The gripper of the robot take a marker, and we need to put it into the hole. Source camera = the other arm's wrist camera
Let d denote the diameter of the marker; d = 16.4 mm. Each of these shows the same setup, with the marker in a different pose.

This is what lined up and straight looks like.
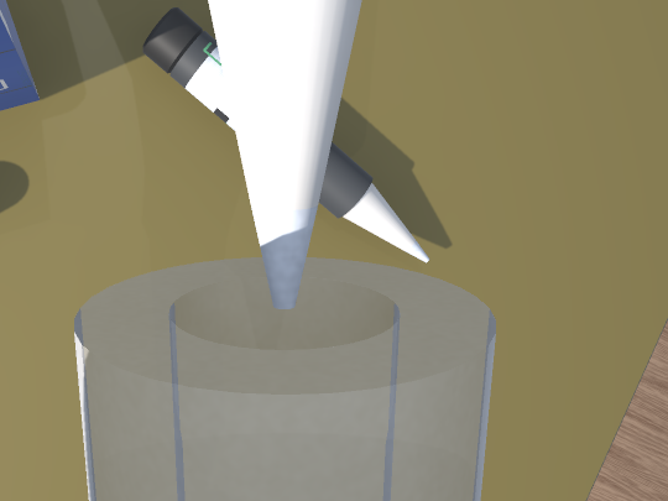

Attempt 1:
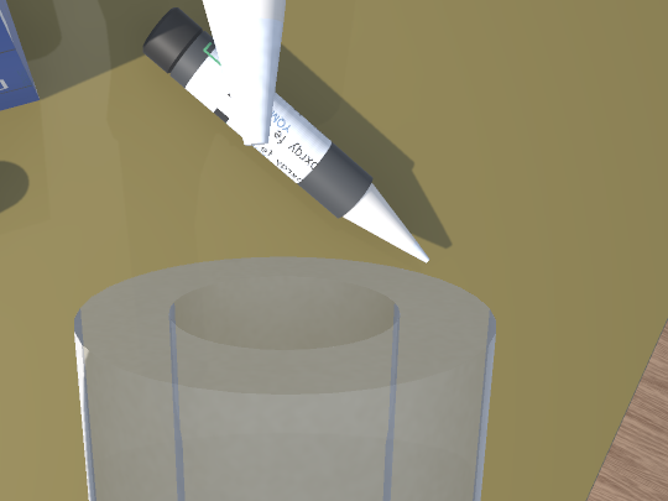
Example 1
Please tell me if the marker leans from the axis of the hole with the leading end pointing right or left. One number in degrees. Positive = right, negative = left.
4

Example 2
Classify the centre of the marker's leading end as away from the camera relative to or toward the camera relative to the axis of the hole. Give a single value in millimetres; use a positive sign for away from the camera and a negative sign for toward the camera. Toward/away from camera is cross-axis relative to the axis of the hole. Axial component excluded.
-1.4
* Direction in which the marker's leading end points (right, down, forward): [0.08, 0.99, 0.11]
